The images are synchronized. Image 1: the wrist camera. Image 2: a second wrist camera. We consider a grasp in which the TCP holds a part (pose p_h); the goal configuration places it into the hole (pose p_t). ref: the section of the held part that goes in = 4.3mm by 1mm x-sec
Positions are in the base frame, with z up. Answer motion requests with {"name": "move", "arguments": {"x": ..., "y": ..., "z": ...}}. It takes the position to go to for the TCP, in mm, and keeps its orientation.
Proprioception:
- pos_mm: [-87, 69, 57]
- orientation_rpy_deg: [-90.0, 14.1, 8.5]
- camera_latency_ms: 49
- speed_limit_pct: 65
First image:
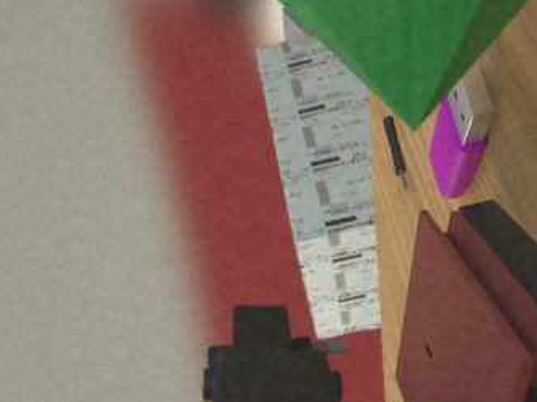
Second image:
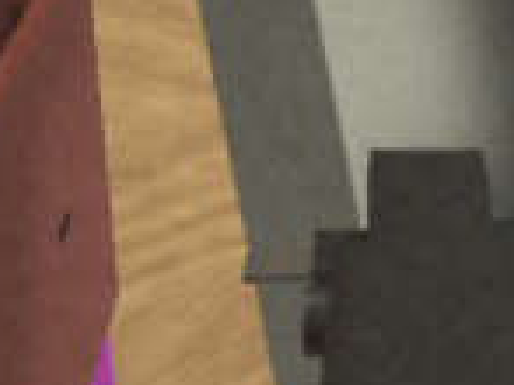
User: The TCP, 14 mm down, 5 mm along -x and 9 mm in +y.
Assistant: {"name": "move", "arguments": {"x": -92, "y": 78, "z": 43}}
